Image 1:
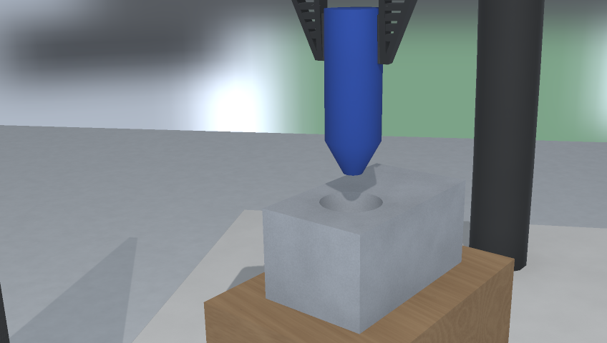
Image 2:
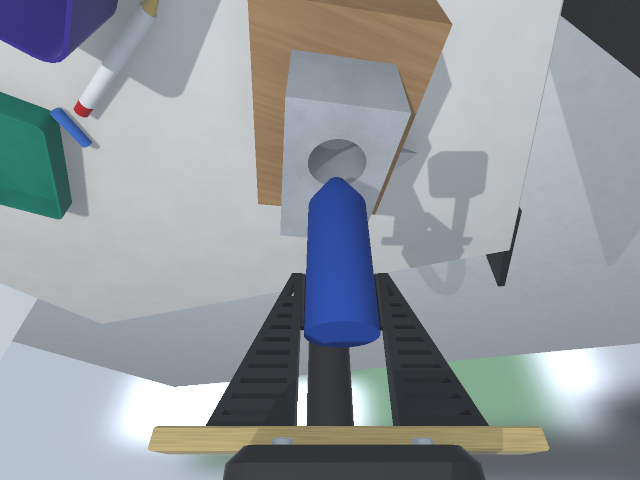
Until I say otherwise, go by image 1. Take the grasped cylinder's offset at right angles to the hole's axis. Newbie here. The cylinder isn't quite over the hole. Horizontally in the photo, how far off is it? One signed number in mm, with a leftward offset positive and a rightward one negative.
-0.9 mm

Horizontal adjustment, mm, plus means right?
-0.9 mm
